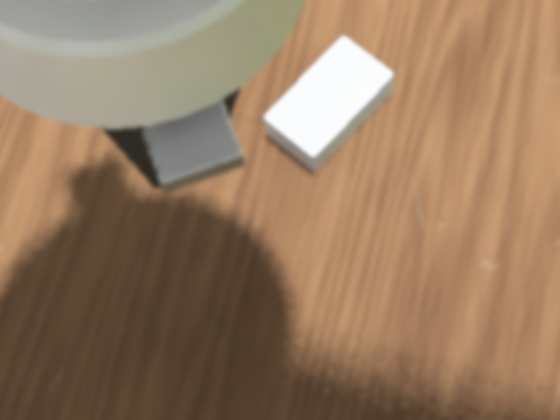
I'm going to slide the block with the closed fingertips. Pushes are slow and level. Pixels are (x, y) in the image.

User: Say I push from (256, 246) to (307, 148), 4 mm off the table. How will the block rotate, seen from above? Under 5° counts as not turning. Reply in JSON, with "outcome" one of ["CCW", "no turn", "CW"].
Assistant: {"outcome": "no turn"}

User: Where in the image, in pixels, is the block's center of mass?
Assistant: (329, 103)

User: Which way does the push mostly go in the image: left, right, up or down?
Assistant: up
